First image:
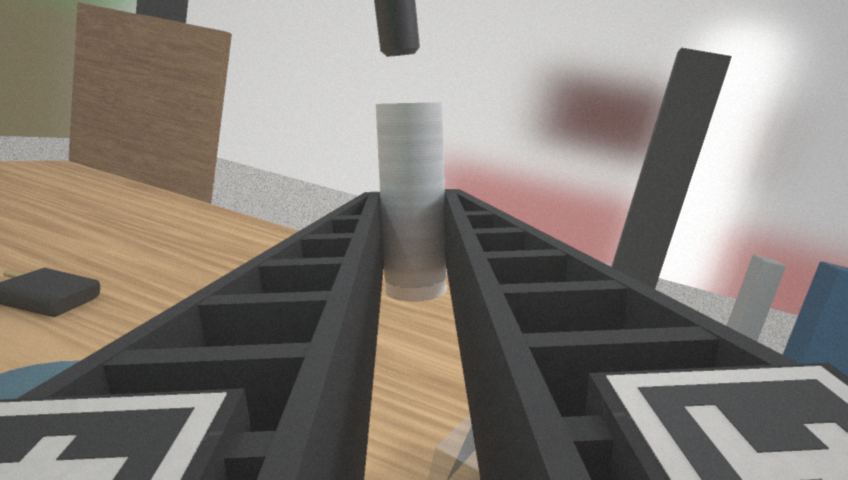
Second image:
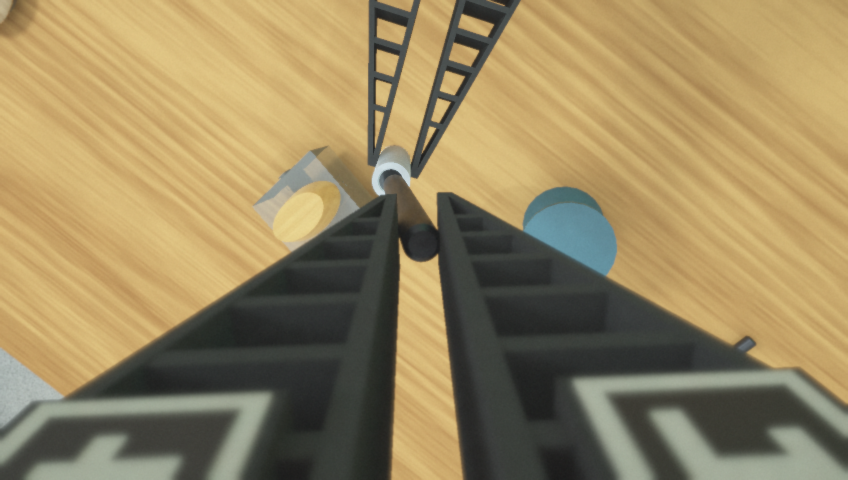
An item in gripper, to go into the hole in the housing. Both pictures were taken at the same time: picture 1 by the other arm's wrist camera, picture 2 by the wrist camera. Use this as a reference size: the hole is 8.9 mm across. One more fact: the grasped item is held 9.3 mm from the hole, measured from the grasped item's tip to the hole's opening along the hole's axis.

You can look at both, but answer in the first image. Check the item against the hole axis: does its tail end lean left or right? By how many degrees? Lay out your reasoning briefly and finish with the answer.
Tip at (400, 55)
10 mm back along its center line: (394, 1)
If it were straight, that would be at (398, 1)
The difference has a component of 3.9 px left
At about 5.12 px/mm, that's 3.9 / 5.12 = 0.8 mm
Its tail end leans asin(0.8 / 10) = 5° that way, so its tip points right
Answer: Left, 5°

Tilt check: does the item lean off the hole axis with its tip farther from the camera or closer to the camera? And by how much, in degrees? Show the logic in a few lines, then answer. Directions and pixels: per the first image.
Tip at (400, 55)
10 mm back along its center line: (394, 1)
If it were straight, that would be at (398, 1)
The difference has a component of 1.1 px closer to the camera
At about 1.03 px/mm, that's 1.1 / 1.03 = 1.1 mm
Its tail end leans asin(1.1 / 10) = 6° that way, so its tip points farther from the camera
Answer: Farther, 6°

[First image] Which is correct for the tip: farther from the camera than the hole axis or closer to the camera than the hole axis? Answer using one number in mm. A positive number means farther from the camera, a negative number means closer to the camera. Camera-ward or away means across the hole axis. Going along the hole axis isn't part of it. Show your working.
The first image: tip at (400, 55), hole at (409, 103)
The second image: tip at (394, 185), hole at (391, 181)
Let g be the gap along the axis, d the offset away from the first image's camera, and s the offset to the right in the first image
s ≈ -1.4 mm
In the first image it looks 9.3 mm out along the axis: 1.0 g - 0.01 d = 9.3
In the second image it looks 1.3 mm out along the axis: 0.23 g + 0.97 d - 0.09 s = 1.3
Solving: g = 9.3 mm, d = -1.0 mm
Answer: -1.0
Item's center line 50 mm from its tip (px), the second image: (408, 214)
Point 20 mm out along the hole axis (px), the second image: (388, 195)
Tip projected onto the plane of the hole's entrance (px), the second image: (395, 179)
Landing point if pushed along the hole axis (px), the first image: (402, 103)

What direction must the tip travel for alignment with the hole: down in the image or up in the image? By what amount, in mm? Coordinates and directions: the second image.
Down, 0.6 mm

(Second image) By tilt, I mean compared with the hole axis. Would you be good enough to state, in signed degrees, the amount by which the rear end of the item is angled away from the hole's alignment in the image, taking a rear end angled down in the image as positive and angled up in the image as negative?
-5°

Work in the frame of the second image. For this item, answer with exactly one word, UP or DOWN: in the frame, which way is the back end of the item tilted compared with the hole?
UP

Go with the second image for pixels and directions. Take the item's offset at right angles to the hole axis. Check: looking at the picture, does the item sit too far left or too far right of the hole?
Too far right

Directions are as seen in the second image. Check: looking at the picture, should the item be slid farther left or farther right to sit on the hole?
Farther left
